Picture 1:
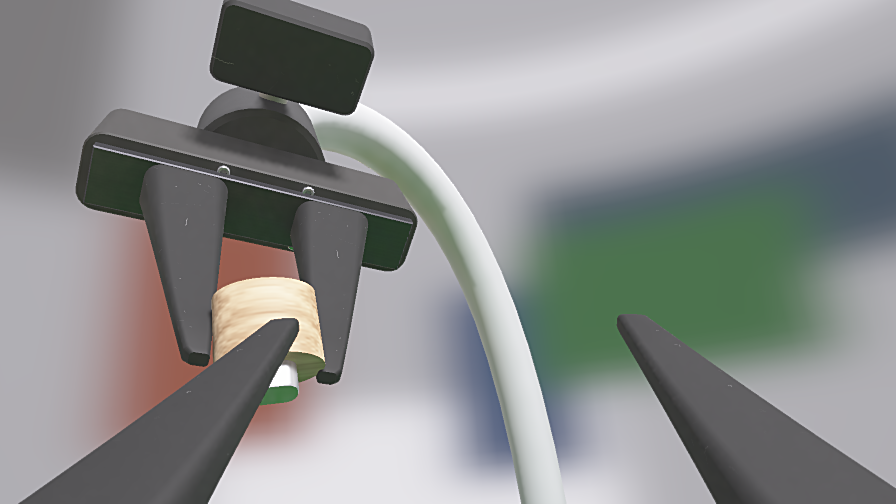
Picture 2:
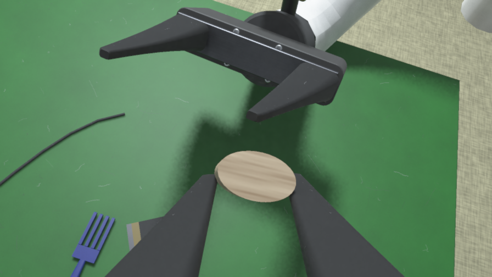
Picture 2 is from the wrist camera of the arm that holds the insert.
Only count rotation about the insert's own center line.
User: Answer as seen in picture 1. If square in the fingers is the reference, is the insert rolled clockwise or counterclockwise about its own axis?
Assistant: counterclockwise
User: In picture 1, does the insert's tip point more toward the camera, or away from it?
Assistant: toward
